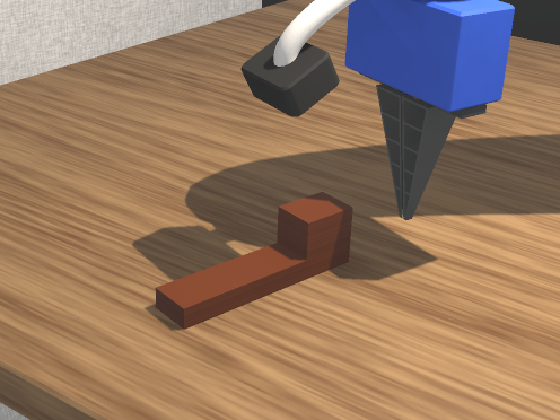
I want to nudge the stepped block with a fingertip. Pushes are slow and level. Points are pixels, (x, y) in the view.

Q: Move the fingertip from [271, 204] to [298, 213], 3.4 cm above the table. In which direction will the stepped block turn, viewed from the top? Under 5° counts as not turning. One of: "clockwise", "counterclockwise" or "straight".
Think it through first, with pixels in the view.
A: In the view, it goes mostly right.
The center of mass is at [278, 256]. Projected to the push's height, it's at [279, 229].
The push's line passes above the center of mass.
Pushing right, above the center of mass, turns it clockwise.
Answer: clockwise
